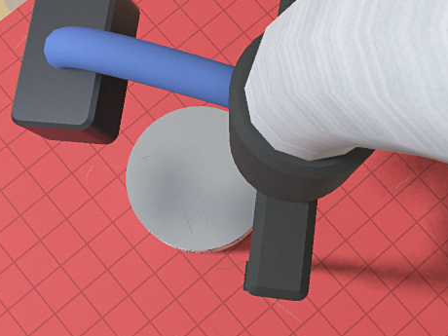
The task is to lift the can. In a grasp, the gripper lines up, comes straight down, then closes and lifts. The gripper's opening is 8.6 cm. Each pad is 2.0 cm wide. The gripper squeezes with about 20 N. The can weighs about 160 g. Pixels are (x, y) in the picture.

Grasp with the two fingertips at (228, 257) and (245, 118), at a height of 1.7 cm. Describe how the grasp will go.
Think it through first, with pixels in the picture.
Way in: clear.
The fingers overlap it by 1.8 cm from their tips.
Width at the pads: 8.0 cm
Once gripped, the pads press on it about 20° from head-on.
Weight: about 160 g
Center of mass: (200, 181), 2.2 cm horizontally from the middle of where it's gripped
The pads can hold that.
Answer: It's held firmly, and lifts cleanly.
